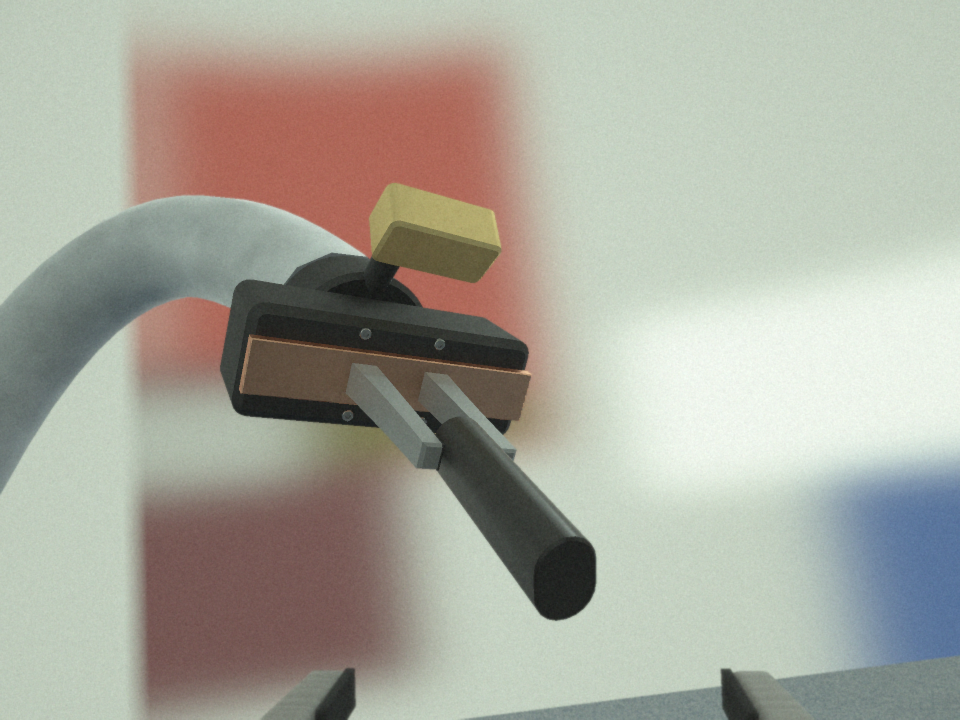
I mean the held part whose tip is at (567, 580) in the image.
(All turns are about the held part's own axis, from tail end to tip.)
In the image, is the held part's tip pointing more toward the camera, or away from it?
Toward
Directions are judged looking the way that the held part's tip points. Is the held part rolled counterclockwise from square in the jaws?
No
